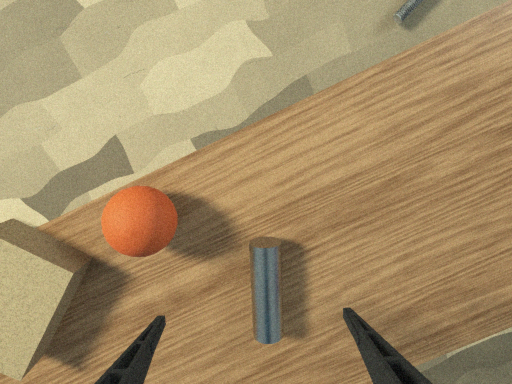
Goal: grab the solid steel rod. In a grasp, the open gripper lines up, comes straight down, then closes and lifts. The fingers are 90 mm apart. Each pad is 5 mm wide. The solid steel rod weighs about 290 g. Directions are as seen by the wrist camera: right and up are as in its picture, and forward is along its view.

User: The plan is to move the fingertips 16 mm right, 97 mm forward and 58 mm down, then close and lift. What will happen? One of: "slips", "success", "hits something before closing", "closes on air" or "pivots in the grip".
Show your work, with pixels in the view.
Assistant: Open fingertips: [219, 341] and [328, 336]
Their height above the table: 10 mm
Way in: clear.
Between the pads: nothing. They close 5 mm to the side of it.
Answer: closes on air

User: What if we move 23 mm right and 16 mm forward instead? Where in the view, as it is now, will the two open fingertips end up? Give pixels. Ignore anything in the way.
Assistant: [216, 307] and [376, 300]

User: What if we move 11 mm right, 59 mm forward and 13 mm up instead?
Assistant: [205, 265] and [334, 260]
